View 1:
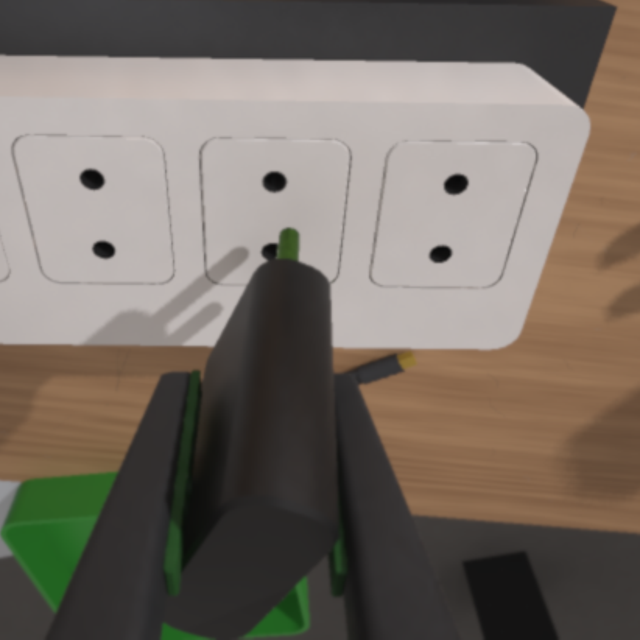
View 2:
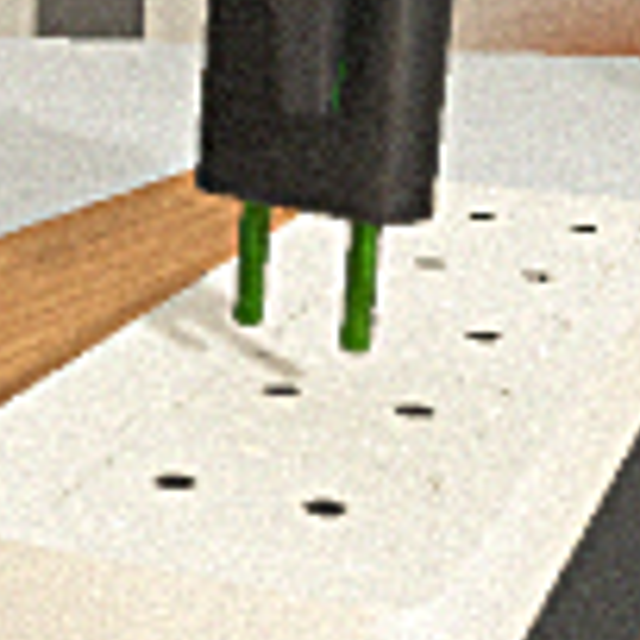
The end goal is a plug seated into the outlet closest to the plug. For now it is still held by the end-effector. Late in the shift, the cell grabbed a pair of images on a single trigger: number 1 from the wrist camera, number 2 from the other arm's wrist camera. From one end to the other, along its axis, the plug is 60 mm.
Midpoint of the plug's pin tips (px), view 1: (271, 266)
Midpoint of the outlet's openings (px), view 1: (273, 218)
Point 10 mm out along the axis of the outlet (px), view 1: (274, 245)
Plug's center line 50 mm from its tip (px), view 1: (246, 498)
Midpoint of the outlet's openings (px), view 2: (346, 400)
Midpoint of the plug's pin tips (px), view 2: (300, 337)
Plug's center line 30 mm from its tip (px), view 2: (317, 118)
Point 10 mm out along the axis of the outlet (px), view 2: (351, 330)
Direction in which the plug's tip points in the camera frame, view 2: [-0.06, 0.97, 0.22]
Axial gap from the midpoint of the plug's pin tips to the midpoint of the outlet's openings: 7.9 mm
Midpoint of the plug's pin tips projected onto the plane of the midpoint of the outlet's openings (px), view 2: (297, 392)
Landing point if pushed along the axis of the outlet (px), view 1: (271, 244)
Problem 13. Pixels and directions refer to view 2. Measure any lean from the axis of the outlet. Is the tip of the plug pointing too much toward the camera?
Yes
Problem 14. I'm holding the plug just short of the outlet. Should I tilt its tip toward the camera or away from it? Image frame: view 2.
Away from the camera.
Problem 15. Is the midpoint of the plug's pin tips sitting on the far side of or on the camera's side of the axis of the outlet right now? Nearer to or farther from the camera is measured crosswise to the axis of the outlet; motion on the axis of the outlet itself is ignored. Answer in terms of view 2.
Far side
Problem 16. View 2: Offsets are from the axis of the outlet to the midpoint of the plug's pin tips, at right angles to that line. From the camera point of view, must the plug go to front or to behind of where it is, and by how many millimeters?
To front, 2.4 mm
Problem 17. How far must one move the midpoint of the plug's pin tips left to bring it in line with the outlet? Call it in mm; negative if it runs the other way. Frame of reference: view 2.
-6.8
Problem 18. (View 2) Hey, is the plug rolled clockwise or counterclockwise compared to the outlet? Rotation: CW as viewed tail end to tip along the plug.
Clockwise
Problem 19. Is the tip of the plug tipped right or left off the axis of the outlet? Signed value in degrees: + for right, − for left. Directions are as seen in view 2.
-1.5
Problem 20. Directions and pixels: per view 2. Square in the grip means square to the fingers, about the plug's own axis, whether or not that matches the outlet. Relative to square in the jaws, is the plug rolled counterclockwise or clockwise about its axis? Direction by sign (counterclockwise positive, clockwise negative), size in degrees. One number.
-21.7
